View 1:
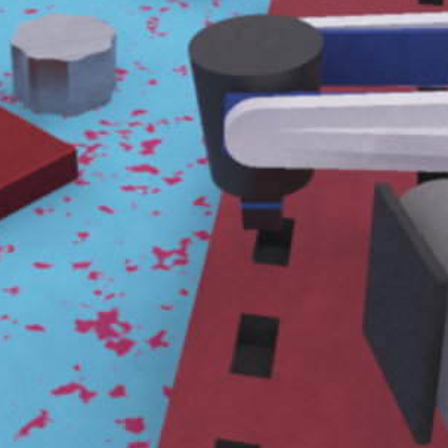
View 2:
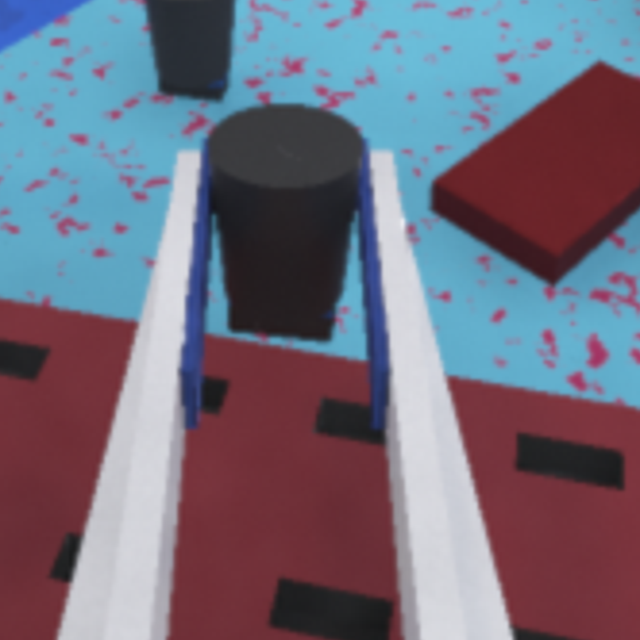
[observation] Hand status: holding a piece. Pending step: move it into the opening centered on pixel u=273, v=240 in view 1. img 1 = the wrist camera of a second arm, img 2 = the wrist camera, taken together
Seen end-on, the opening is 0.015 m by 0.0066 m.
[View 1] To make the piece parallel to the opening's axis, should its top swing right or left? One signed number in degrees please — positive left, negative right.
-6
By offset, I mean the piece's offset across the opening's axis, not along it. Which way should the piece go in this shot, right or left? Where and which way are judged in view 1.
It should go right.
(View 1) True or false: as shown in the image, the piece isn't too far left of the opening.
False
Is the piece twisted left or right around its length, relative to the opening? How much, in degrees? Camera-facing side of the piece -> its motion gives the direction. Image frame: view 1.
4 degrees right
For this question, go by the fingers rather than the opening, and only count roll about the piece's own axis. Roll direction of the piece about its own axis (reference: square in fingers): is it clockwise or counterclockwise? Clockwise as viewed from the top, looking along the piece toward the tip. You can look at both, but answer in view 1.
Clockwise
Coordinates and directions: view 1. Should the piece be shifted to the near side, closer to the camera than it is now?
No
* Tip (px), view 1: (264, 205)
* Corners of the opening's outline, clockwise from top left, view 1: (260, 214), (295, 218), (288, 267), (250, 262)
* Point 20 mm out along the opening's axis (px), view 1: (281, 147)
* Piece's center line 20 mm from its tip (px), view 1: (258, 101)
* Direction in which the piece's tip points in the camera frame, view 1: [0.11, 0.85, 0.51]
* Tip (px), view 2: (283, 323)
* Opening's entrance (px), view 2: (367, 423)
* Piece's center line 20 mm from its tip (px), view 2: (284, 207)
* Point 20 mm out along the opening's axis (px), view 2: (372, 326)
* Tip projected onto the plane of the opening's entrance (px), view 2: (283, 400)
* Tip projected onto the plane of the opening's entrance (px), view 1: (258, 282)
